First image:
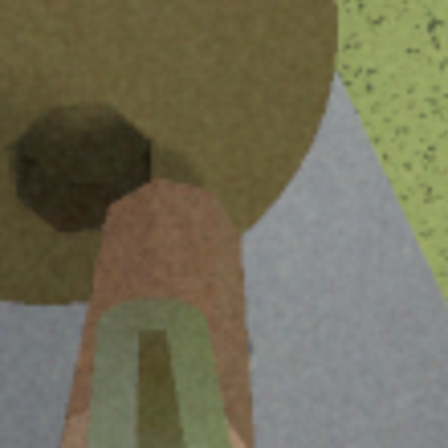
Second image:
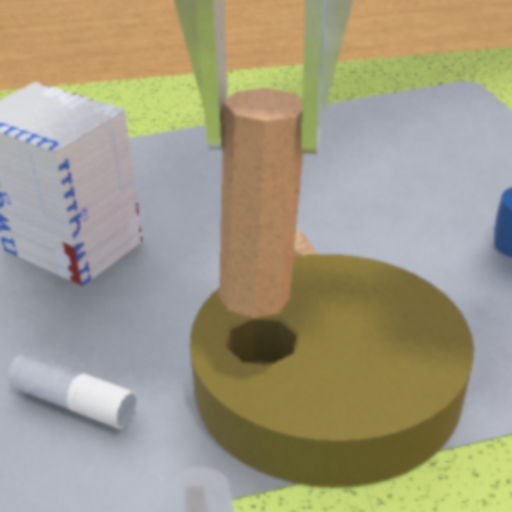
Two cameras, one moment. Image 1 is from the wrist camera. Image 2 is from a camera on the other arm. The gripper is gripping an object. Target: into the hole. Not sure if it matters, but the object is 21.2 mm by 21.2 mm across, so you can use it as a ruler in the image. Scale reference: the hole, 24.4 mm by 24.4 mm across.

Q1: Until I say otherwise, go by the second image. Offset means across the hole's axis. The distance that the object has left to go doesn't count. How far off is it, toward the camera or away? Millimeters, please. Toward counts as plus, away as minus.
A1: +14.1 mm
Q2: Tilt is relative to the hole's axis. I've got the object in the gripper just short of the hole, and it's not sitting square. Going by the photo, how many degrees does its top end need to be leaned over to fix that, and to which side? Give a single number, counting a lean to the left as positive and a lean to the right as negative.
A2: 4°
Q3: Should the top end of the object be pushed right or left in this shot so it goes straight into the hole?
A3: Left.
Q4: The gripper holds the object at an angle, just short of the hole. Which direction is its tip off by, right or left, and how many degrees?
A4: Left, 4 degrees
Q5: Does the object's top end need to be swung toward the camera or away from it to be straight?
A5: The top end needs to be swung toward the camera.
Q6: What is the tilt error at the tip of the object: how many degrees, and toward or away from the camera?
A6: 3° toward the camera
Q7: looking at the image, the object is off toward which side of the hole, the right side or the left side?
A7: the left side
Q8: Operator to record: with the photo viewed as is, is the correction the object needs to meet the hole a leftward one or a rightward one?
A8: Rightward
